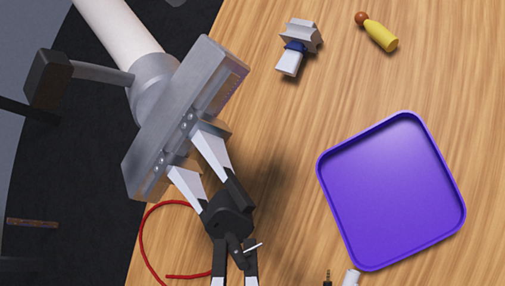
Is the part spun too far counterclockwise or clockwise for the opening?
Clockwise
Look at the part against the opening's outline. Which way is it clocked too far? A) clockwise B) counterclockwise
A
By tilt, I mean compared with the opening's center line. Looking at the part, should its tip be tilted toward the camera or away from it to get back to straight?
toward
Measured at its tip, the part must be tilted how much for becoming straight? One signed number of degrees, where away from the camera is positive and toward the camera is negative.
-16°
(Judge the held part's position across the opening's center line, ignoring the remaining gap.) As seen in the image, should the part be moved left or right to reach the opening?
Left
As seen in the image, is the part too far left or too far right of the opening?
Too far right
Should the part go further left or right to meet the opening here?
left
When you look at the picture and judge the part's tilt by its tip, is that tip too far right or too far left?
The tip is too far left.
